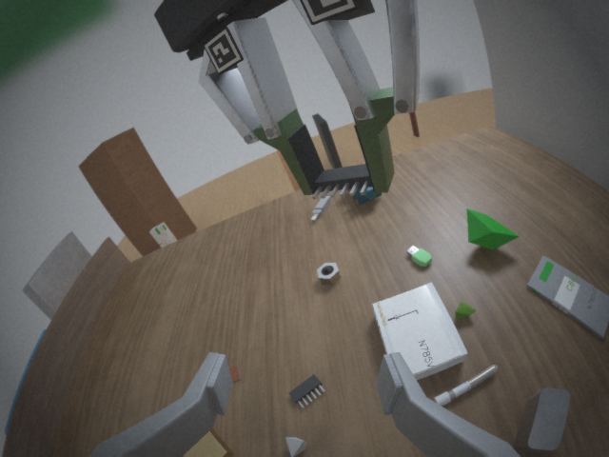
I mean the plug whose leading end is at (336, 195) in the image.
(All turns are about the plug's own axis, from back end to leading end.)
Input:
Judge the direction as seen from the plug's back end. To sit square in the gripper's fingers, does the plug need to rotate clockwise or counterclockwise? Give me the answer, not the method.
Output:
Counterclockwise
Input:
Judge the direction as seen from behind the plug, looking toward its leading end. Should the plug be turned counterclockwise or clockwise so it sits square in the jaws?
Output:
Counterclockwise
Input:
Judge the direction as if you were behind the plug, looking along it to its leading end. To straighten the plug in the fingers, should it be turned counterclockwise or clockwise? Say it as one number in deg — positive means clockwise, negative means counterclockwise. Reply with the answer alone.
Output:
-4
